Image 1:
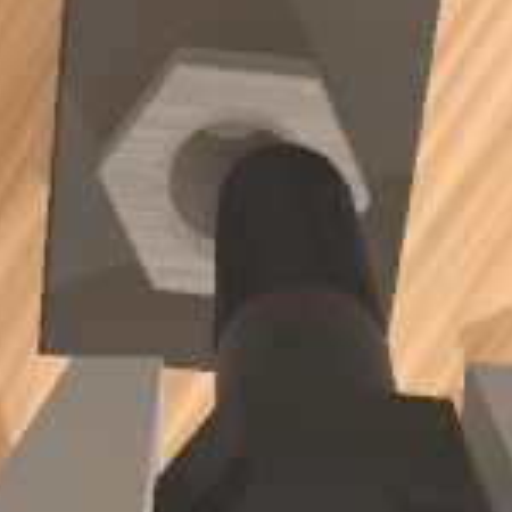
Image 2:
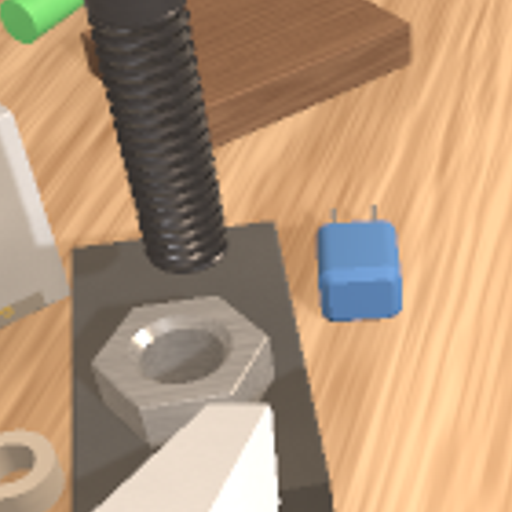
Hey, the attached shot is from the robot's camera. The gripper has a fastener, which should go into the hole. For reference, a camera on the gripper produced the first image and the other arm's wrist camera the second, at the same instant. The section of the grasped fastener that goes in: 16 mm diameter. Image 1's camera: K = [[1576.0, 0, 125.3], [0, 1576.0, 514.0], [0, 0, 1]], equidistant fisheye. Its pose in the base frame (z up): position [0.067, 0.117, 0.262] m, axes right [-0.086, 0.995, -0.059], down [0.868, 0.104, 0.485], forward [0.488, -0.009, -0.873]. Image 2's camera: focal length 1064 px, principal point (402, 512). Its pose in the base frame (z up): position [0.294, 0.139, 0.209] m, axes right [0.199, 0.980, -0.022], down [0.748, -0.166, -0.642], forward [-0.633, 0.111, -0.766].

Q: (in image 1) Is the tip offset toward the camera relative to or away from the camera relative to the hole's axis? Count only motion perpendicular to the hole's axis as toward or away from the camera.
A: toward

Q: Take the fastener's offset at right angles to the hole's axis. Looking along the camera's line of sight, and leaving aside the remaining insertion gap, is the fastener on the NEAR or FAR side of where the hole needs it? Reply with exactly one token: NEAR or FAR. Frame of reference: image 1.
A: NEAR

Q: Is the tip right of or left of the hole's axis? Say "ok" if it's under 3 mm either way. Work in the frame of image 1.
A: right

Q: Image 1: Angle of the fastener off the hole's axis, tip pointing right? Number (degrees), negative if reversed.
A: 0
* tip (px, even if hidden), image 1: (284, 205)
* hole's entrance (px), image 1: (233, 187)
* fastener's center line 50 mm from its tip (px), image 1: (304, 382)
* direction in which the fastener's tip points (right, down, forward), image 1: [0.06, -0.48, 0.87]
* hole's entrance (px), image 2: (180, 348)
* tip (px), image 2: (188, 250)
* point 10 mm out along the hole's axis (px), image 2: (170, 308)
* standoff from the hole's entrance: 19.6 mm
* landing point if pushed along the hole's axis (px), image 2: (205, 330)
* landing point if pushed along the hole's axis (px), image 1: (279, 159)
